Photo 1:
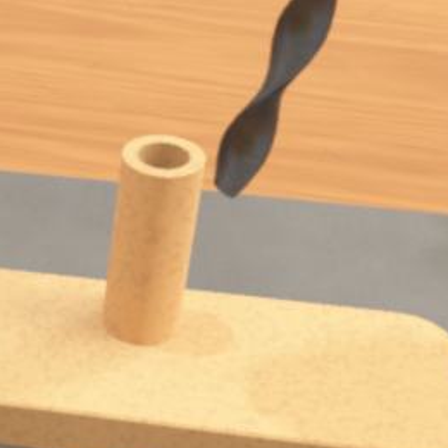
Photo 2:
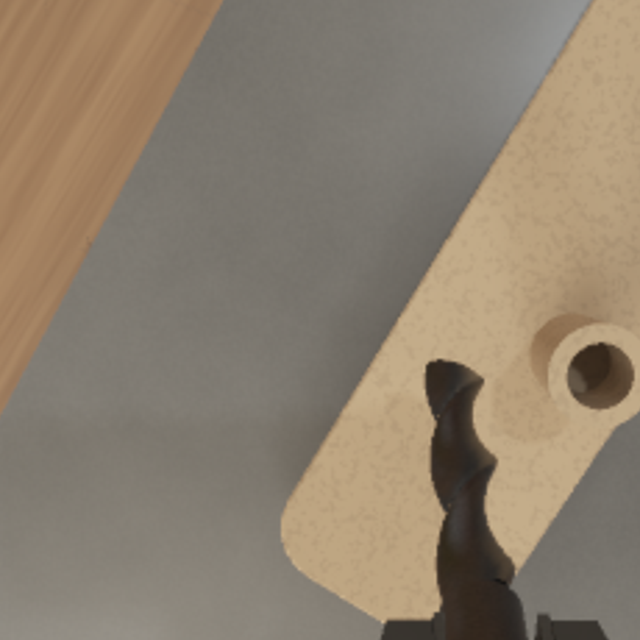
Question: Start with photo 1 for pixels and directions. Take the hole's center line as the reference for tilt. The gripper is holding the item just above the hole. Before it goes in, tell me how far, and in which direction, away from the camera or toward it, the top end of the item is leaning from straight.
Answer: 15 degrees, away from the camera
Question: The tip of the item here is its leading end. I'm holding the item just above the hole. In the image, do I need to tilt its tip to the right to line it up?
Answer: Yes
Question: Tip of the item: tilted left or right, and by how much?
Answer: Left by 16°
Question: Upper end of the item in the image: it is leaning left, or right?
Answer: right
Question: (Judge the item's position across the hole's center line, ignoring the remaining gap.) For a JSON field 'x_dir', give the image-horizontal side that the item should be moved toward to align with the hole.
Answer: left
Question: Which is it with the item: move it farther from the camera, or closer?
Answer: Move it farther from the camera, 16 mm.
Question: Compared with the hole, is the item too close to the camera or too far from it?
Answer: Too close
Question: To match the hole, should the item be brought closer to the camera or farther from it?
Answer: Farther
